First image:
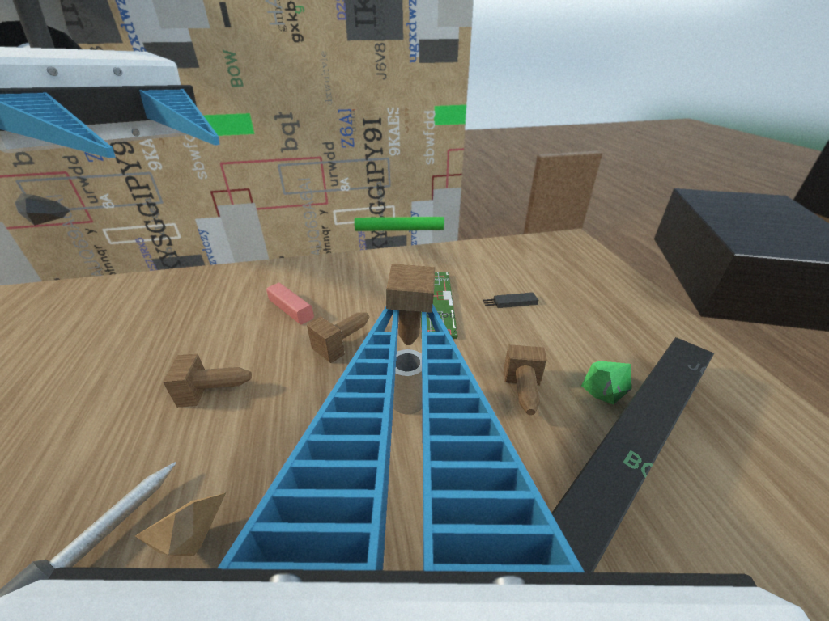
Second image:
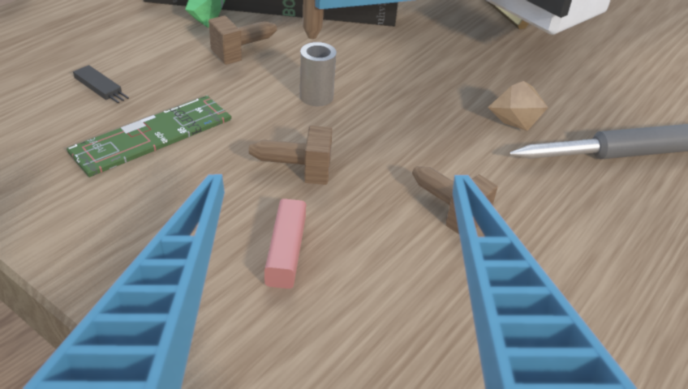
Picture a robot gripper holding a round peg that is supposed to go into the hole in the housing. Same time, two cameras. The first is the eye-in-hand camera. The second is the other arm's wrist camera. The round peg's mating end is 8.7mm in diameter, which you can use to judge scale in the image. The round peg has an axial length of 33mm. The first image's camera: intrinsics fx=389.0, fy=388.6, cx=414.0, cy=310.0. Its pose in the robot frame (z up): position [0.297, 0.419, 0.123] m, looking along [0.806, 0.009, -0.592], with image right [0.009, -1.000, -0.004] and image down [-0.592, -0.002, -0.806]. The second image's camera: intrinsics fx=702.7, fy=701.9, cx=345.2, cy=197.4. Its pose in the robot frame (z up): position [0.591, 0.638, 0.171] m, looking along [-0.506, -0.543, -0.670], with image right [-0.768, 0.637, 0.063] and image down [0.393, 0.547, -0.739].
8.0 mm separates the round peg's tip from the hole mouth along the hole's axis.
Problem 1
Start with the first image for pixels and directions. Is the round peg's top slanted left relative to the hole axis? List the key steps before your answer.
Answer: Tip at [408, 342]
30 mm back along its center line: [411, 283]
If it were straight, that would be at [407, 280]
The difference has a component of 4.1 px right
At about 2.71 px/mm, that's 4.1 / 2.71 = 1.5 mm
Its top leans asin(1.5 / 30) = 3° that way, so its tip points left
Final answer: no
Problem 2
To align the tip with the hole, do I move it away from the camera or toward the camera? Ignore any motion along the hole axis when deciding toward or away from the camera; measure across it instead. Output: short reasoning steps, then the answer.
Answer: The first image: tip at [408, 342], hole at [407, 362]
The second image: tip at [312, 37], hole at [318, 51]
Let g be the gap along the axis, d the offset away from the first image's camera, and s the offset to the right in the first image
s ≈ 0.6 mm
In the first image it looks 8.2 mm out along the axis: 0.72 g + 0.69 d = 8.2
In the second image it looks 5.9 mm out along the axis: 0.86 g - 0.34 d + 0.38 s = 5.9
Solving: g = 8.0 mm, d = 3.5 mm
Final answer: toward
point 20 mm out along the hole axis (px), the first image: [406, 324]
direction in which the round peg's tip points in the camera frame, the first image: [-0.05, 0.77, 0.63]
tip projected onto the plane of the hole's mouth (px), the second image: [311, 53]
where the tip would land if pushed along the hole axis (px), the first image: [408, 356]
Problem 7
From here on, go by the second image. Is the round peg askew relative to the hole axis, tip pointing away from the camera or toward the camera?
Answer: toward
